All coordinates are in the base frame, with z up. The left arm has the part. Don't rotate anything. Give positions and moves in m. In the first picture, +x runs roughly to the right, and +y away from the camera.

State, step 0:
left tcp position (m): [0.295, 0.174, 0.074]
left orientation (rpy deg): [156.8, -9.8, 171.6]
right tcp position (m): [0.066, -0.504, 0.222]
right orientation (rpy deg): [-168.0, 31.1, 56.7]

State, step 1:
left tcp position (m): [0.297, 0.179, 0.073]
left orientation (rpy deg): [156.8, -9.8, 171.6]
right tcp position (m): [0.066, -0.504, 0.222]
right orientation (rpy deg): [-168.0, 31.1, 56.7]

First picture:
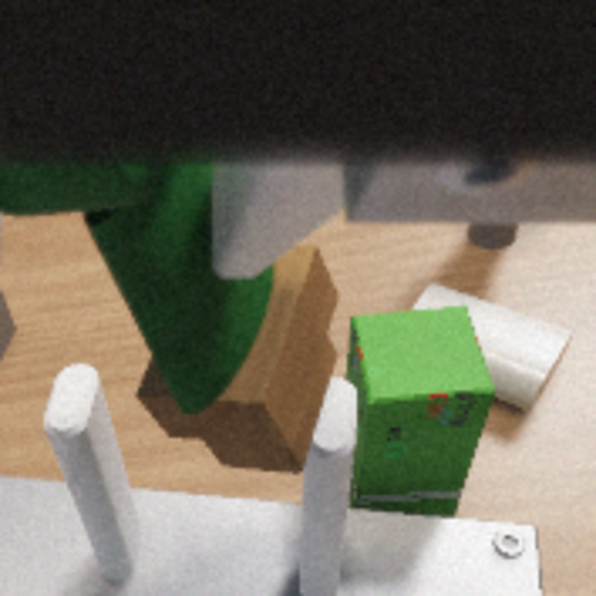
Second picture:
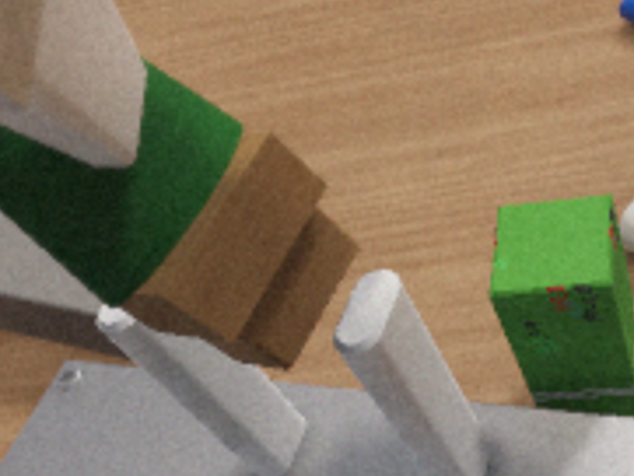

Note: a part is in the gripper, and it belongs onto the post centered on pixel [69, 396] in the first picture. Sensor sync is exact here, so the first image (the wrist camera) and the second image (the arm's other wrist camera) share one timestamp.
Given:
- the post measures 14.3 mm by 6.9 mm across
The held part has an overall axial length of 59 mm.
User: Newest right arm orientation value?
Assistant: [-168.0, 31.1, 56.7]
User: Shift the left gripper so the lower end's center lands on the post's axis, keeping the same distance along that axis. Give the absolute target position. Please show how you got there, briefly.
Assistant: Now at [0.297, 0.179, 0.073]
Move by [-0.029, 0.014, 0.000]
x: 0.297 - 0.029 = 0.268
y: 0.179 + 0.014 = 0.193
z: 0.073 + 0.000 = 0.073
Final answer: [0.268, 0.193, 0.073]
